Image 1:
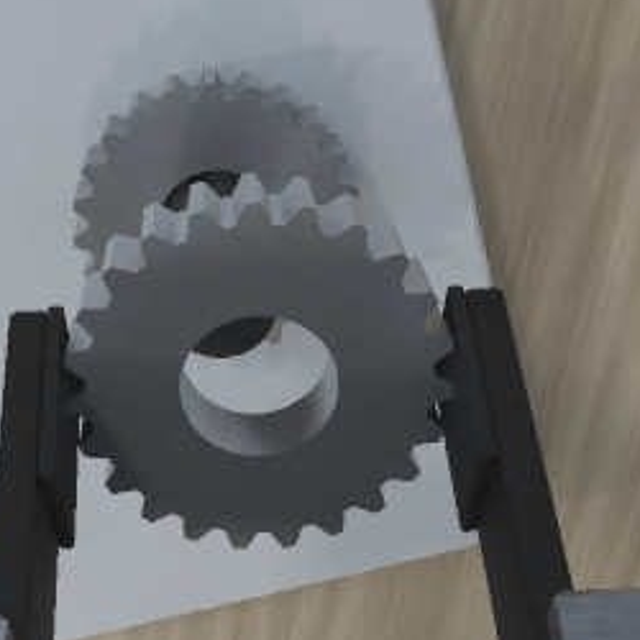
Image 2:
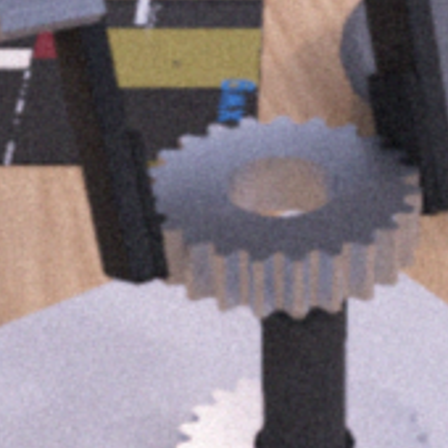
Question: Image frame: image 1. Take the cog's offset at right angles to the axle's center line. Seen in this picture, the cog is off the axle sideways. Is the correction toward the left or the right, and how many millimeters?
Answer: Toward the left, 3.5 mm
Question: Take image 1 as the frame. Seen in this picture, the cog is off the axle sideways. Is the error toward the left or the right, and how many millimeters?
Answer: Toward the right, 3.5 mm
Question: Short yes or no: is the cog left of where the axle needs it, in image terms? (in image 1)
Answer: No
